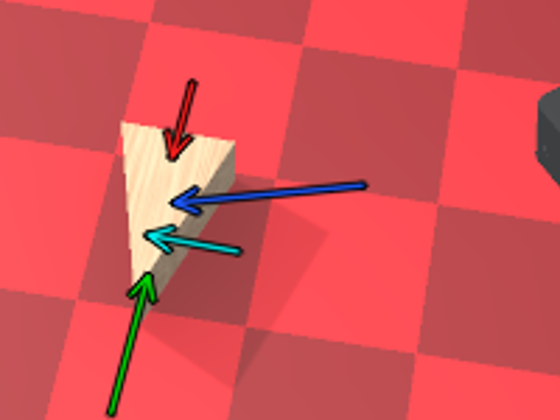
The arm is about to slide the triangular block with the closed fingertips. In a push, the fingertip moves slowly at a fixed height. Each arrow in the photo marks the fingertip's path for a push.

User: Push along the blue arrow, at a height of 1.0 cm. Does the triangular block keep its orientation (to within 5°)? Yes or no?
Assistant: No
